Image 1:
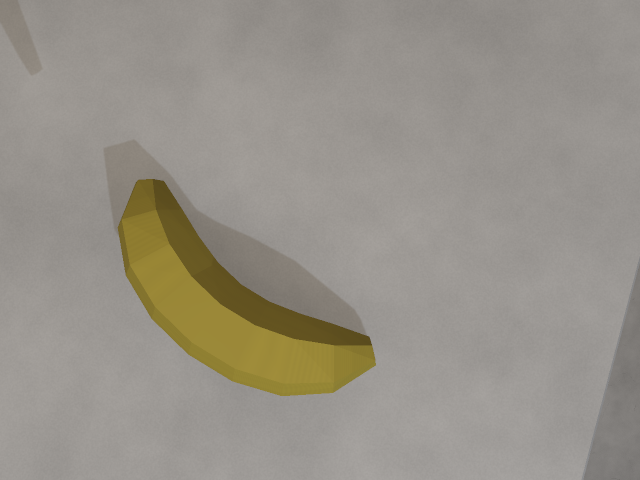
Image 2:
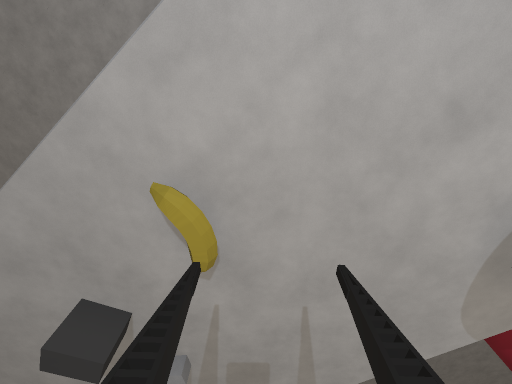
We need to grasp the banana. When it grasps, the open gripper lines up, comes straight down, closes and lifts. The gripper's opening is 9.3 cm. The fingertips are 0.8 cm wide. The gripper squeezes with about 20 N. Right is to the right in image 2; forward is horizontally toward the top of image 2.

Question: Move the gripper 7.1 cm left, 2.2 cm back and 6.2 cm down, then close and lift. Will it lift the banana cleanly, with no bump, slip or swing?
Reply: No.

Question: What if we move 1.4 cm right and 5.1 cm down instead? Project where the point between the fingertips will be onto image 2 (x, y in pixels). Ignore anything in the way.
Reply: [281, 225]

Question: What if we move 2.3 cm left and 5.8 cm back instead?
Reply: [238, 323]
